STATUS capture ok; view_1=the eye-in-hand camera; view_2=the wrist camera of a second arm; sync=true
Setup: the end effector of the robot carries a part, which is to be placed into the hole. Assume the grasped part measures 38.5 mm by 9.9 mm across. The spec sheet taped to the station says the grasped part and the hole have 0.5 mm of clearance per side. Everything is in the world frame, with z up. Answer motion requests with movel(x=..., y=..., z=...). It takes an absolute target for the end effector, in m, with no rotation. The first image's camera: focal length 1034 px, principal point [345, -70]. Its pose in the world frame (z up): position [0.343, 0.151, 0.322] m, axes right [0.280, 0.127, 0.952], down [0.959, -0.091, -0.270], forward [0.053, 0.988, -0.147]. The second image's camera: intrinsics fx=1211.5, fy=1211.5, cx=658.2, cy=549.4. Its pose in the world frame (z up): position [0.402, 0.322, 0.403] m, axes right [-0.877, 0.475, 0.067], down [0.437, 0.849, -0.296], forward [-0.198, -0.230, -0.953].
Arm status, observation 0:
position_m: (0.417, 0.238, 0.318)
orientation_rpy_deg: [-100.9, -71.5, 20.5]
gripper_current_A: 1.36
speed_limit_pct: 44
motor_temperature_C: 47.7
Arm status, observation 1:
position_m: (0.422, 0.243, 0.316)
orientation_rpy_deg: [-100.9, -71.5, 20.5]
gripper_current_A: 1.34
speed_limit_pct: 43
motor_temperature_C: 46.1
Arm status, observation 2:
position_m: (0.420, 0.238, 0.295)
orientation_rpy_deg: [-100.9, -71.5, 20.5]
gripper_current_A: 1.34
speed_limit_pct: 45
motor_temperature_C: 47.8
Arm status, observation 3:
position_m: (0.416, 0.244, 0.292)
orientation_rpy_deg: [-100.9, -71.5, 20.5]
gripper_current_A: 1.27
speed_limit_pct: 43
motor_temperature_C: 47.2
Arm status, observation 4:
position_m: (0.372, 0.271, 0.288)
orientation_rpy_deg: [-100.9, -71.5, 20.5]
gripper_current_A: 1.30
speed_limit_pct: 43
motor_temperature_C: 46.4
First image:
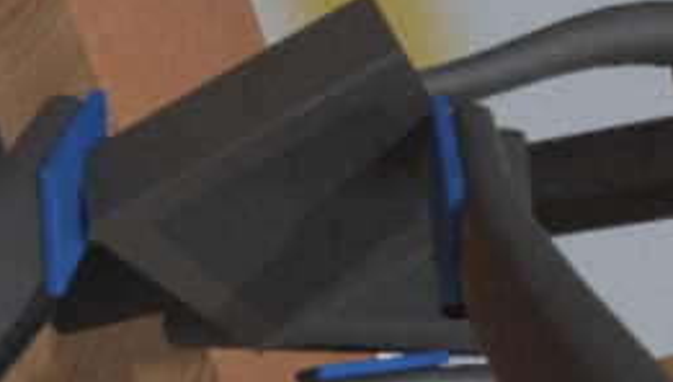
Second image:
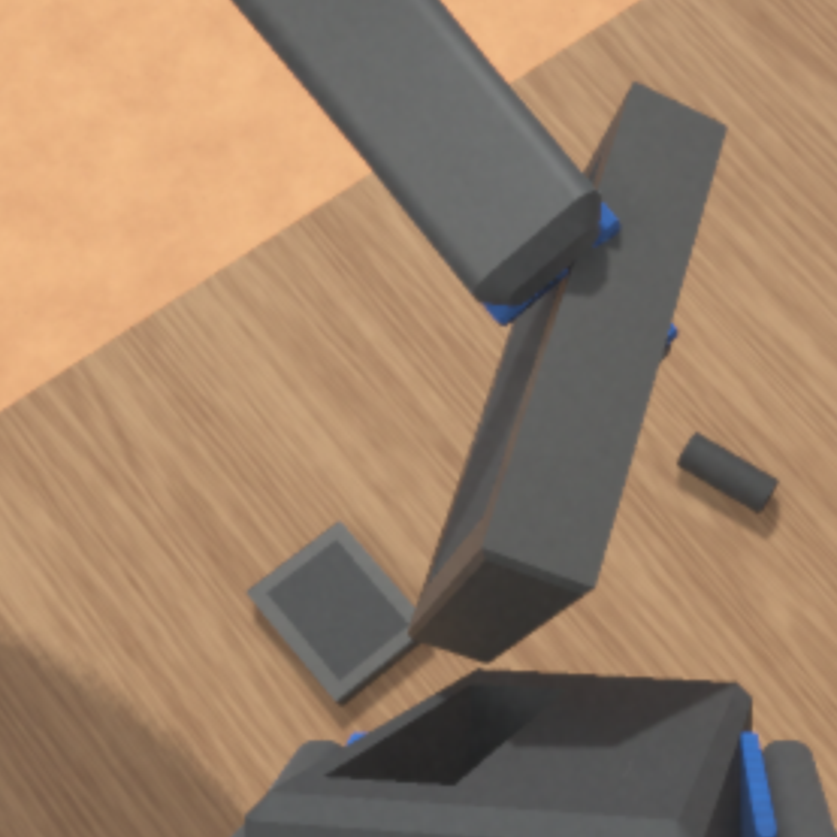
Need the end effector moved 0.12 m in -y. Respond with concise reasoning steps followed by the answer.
Now at (0.372, 0.271, 0.288)
Move by (0.000, -0.120, 0.000)
x: 0.372 + 0.000 = 0.372
y: 0.271 - 0.120 = 0.151
z: 0.288 + 0.000 = 0.288
=> movel(x=0.372, y=0.151, z=0.288)
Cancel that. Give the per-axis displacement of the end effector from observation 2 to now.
(-0.048, 0.033, -0.007)
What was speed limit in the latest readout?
43%
